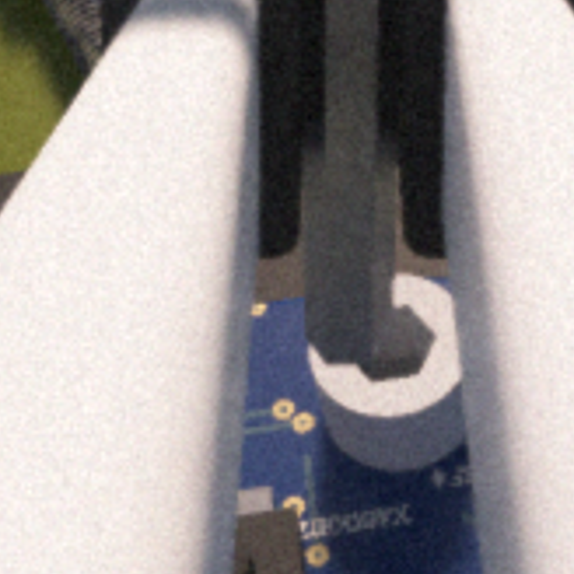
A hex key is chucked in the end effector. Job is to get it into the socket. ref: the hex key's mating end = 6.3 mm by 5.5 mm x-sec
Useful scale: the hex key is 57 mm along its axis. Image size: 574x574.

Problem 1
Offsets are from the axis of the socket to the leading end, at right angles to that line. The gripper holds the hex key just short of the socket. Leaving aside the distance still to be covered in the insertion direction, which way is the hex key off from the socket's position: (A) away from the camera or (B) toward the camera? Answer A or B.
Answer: B
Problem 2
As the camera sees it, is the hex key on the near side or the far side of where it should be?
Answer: the near side
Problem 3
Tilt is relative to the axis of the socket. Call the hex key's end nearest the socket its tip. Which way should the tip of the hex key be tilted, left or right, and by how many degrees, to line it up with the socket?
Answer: Right, 8 degrees
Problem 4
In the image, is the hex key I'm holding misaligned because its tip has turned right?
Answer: No
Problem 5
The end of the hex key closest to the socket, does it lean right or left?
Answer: It leans left.
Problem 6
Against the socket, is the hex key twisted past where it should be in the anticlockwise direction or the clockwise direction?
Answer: clockwise
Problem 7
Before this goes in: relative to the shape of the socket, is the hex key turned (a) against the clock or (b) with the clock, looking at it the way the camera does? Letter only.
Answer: b
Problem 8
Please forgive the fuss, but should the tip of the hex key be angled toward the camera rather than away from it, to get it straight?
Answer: No
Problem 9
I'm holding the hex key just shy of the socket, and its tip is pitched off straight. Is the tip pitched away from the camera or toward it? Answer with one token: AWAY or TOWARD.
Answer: TOWARD
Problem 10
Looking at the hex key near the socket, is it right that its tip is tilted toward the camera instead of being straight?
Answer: Yes
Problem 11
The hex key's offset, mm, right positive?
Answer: -3 mm
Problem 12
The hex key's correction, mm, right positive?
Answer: 3 mm
